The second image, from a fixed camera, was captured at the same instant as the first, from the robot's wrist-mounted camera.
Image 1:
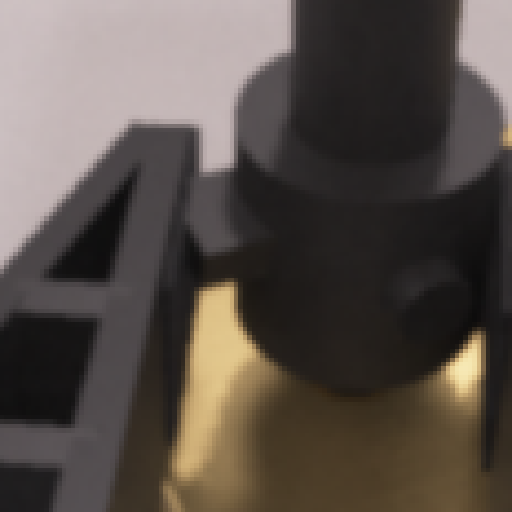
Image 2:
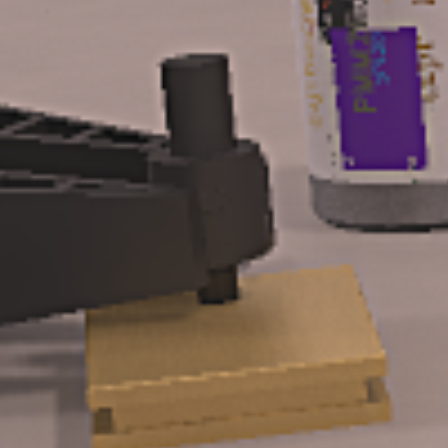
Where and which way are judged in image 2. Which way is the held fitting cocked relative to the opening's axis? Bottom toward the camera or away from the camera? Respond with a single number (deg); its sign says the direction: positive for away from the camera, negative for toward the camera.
1
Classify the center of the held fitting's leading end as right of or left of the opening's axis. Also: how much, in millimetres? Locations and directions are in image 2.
0.0 mm
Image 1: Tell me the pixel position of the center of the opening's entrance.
[351, 370]
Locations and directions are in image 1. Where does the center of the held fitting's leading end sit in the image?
[352, 368]
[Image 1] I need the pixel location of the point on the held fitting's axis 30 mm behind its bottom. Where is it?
[373, 63]
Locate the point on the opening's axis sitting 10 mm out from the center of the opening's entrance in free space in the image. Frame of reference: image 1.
[355, 278]
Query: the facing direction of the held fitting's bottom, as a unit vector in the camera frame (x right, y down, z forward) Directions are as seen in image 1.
[0.00, 0.75, 0.67]
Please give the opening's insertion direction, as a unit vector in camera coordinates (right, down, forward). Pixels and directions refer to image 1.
[0.02, 0.75, 0.66]
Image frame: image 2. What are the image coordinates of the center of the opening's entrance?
[219, 299]
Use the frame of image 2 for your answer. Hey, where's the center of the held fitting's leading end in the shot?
[219, 298]
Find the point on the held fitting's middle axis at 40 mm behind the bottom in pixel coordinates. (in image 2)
[194, 65]
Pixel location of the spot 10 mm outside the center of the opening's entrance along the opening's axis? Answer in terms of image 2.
[213, 241]
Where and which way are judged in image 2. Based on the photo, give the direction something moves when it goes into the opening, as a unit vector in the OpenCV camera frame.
[0.09, 0.99, 0.11]
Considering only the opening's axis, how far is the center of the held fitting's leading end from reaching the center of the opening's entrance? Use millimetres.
0.2 mm
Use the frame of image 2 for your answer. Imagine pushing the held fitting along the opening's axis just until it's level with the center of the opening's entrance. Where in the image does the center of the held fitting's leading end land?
[219, 300]
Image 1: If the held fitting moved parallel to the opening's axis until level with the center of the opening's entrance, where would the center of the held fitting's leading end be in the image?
[352, 370]
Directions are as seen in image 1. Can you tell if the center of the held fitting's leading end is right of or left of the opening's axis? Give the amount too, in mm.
Right, 0.1 mm
